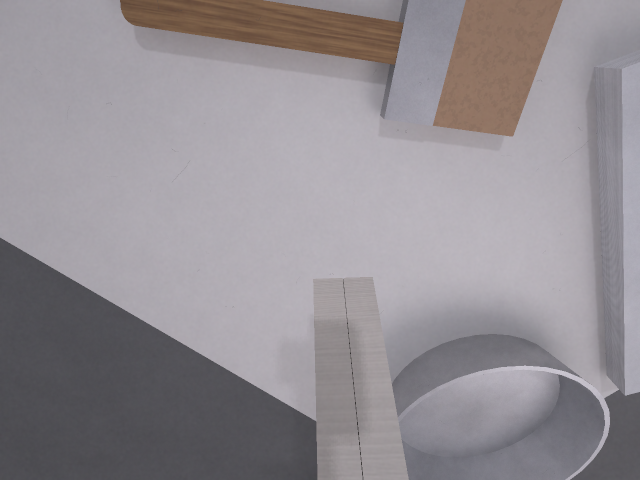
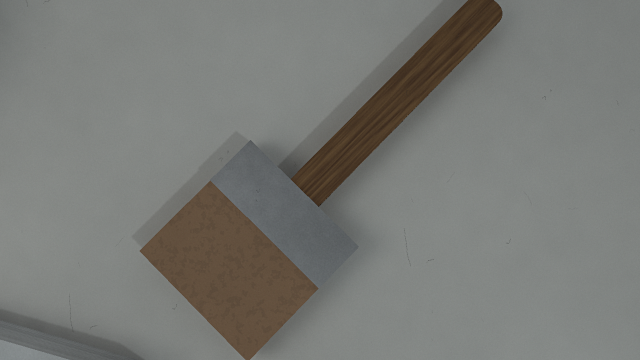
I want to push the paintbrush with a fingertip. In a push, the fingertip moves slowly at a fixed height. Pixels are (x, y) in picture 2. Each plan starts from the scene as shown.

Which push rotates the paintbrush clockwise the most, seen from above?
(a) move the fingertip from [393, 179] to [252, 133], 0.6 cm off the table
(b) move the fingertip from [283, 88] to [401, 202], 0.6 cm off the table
(b)

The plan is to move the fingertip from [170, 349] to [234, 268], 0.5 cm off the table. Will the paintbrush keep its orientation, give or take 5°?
Yes.

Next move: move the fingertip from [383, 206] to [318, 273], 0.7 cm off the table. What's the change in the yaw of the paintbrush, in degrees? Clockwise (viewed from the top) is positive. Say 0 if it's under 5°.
13

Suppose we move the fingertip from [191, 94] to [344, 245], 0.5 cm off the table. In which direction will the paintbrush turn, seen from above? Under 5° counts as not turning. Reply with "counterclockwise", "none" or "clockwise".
counterclockwise

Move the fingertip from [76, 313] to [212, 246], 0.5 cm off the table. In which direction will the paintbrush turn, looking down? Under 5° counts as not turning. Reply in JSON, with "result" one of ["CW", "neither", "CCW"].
{"result": "neither"}

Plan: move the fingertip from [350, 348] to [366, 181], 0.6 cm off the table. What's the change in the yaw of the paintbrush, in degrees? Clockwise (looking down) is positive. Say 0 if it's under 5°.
-15

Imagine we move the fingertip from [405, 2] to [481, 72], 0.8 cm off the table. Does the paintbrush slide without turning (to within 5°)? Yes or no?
No
